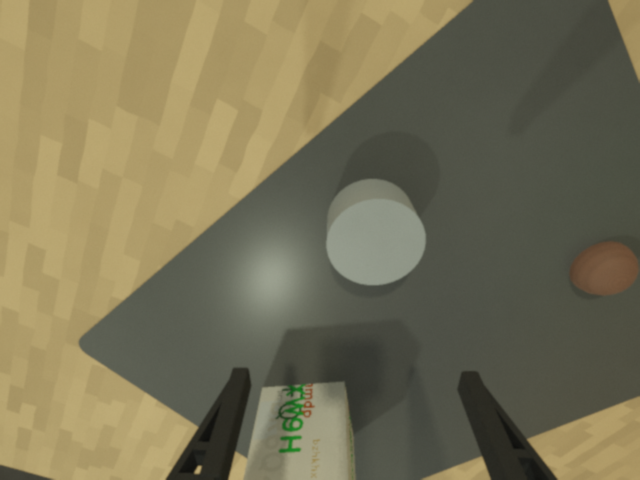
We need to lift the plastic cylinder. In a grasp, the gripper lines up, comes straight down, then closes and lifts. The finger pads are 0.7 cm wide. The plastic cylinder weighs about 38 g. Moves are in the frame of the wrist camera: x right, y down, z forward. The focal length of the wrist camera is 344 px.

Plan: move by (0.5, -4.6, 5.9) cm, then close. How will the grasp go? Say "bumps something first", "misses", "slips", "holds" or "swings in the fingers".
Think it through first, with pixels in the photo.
Open fingertips: (282, 243) and (421, 244)
Their height above the table: 0.8 cm
Way in: clear.
The fingers overlap it by 1.8 cm from their tips.
Width at the pads: 4.2 cm
Once gripped, the pads press on it about 15° from head-on.
Weight: about 38 g
Center of mass: (372, 231), 1.0 cm horizontally from the middle of where it's gripped
The pads can hold that.
Answer: holds
